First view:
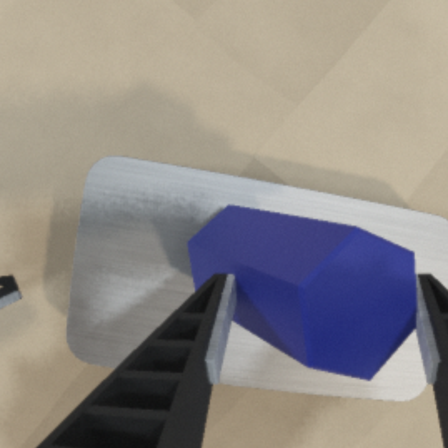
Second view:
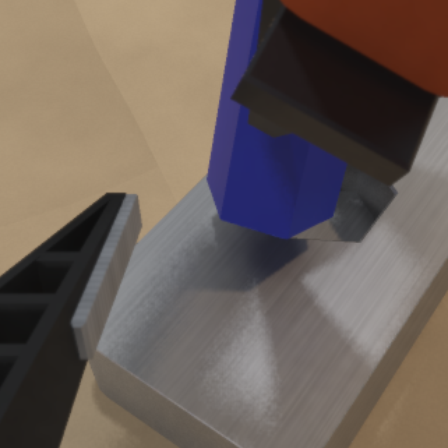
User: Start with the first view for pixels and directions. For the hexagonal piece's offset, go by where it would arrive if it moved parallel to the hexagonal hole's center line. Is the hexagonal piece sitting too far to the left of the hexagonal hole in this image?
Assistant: Yes
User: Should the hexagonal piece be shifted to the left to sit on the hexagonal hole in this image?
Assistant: No
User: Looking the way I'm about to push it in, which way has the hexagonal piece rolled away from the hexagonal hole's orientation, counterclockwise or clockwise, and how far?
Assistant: Clockwise, 11°.
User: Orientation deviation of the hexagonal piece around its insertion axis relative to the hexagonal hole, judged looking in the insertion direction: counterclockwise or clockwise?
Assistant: clockwise
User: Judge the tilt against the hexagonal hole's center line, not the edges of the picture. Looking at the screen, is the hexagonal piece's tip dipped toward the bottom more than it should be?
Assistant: No
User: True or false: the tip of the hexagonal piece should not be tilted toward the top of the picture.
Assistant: True
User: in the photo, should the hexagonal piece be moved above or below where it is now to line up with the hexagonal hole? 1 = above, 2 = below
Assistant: 2
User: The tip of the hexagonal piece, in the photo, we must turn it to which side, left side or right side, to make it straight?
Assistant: right
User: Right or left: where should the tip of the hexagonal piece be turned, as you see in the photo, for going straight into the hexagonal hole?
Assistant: right
